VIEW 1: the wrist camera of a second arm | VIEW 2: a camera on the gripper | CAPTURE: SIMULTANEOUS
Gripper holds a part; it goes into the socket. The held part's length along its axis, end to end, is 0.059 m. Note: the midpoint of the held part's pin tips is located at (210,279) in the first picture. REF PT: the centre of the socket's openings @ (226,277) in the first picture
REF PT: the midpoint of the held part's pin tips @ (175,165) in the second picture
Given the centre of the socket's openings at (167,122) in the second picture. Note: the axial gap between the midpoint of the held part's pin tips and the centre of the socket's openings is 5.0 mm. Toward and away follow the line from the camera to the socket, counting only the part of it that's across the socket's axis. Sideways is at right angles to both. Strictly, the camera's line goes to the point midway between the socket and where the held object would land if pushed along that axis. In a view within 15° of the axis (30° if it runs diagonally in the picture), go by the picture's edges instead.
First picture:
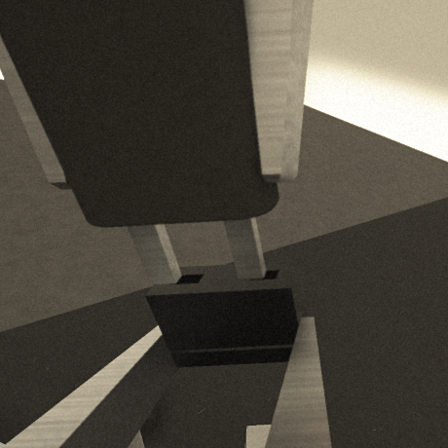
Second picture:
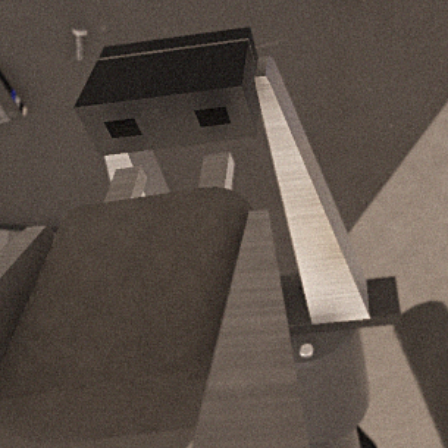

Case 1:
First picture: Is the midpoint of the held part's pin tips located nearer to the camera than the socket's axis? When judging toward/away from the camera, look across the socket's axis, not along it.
yes
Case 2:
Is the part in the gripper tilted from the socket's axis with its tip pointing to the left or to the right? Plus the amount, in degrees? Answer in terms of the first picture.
left, 1 degree
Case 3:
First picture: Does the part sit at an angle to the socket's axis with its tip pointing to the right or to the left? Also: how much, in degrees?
left, 1 degree
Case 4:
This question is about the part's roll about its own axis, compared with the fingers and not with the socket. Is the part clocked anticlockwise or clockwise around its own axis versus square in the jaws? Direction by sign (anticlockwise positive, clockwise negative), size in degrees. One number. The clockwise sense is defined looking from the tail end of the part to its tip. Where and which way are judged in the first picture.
5
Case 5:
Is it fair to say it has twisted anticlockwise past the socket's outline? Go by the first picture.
Yes
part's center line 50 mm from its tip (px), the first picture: (140,49)
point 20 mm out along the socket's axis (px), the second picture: (150,182)
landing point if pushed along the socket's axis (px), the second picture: (178,151)
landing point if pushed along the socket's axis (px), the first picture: (215,295)
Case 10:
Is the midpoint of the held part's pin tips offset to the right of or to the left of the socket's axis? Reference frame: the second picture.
right
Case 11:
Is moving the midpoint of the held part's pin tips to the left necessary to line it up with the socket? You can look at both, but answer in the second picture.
yes
